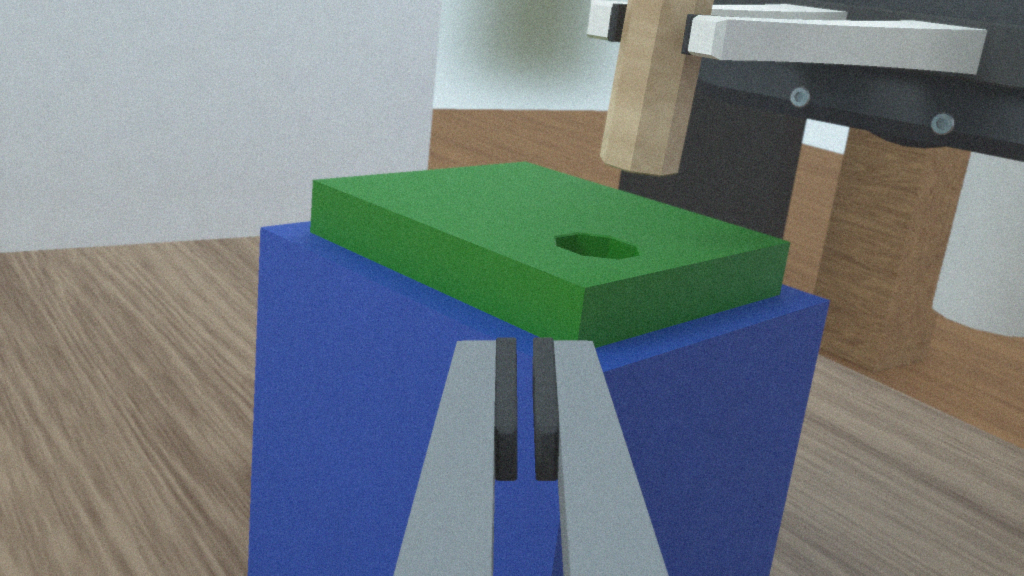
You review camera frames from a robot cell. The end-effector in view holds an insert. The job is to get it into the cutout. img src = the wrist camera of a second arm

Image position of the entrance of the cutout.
(597, 245)

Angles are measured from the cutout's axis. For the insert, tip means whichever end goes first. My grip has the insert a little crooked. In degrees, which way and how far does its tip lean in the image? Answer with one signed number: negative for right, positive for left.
2°

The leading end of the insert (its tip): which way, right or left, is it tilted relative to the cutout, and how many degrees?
Left, 2°

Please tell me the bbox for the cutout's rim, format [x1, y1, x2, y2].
[555, 233, 639, 258]

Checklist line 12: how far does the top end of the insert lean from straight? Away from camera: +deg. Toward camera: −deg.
-2°

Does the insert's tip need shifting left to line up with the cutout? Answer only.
Yes

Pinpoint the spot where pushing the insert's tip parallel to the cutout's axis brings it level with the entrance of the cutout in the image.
(625, 250)

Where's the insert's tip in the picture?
(637, 165)

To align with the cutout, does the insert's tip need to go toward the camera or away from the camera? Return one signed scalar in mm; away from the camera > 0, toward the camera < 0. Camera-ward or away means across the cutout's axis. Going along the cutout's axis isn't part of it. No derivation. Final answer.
1

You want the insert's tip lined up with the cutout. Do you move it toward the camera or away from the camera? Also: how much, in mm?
Away, 1 mm

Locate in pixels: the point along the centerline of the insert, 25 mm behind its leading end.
(668, 12)

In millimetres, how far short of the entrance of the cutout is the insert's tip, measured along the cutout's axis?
15 mm

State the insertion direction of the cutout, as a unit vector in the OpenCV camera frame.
[-0.11, 0.95, 0.31]
